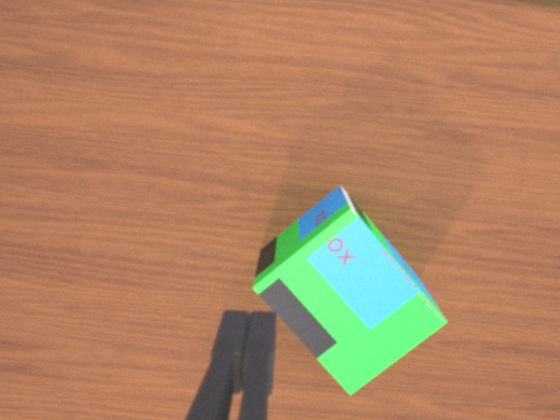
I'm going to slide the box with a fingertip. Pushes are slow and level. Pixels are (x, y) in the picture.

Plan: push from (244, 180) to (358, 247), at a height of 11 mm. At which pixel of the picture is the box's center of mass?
(344, 282)

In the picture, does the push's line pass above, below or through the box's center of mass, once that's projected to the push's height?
Above it

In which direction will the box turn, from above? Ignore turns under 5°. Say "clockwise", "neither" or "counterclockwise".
clockwise
